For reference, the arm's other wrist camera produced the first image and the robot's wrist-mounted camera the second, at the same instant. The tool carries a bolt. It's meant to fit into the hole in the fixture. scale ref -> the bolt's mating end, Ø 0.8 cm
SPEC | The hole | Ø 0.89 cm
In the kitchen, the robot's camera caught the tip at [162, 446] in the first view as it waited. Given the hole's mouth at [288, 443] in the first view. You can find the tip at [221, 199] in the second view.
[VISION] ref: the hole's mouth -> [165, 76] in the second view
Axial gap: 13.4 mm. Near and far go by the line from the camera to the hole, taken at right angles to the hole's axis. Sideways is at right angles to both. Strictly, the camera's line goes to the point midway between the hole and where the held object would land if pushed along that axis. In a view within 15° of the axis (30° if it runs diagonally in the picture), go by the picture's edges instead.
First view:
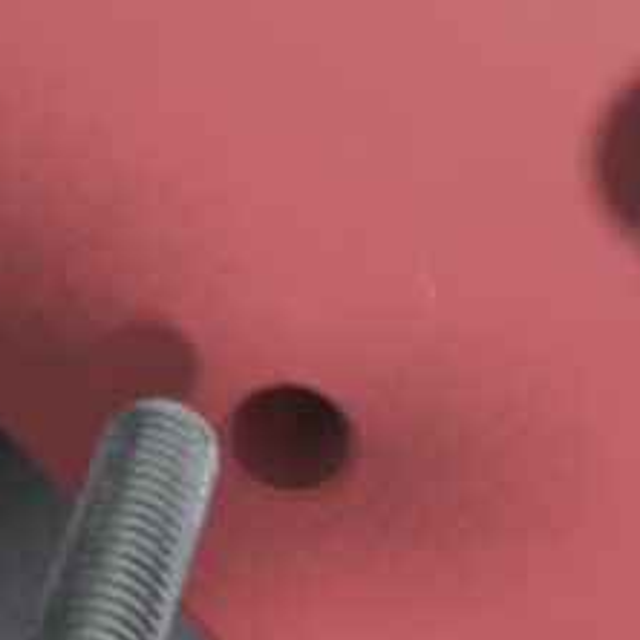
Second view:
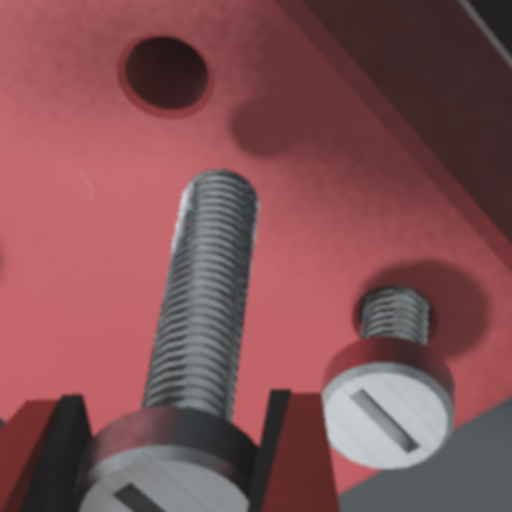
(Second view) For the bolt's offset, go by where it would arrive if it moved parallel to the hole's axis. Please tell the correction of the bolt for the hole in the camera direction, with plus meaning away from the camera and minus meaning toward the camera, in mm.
-4.3 mm

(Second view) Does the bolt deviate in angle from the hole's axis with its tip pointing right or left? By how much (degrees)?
3° left

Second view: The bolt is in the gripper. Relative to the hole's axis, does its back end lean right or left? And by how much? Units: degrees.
3° right

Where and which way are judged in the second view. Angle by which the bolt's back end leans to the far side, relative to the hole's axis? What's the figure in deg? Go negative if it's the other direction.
-2

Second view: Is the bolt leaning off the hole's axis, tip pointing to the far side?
yes
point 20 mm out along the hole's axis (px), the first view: [266, 592]
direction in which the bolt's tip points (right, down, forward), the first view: [0.02, -0.61, 0.79]
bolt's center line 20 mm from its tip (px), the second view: [204, 306]
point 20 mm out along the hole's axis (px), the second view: [131, 170]
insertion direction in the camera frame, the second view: [-0.04, -0.59, 0.80]
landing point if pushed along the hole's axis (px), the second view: [238, 137]
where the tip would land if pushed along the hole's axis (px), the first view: [184, 354]

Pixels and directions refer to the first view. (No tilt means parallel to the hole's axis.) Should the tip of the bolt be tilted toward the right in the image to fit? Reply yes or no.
no

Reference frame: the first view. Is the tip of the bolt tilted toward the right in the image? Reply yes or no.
yes

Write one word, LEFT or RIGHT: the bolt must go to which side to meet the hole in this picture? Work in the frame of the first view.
RIGHT

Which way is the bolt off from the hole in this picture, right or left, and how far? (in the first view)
Left, 8.6 mm
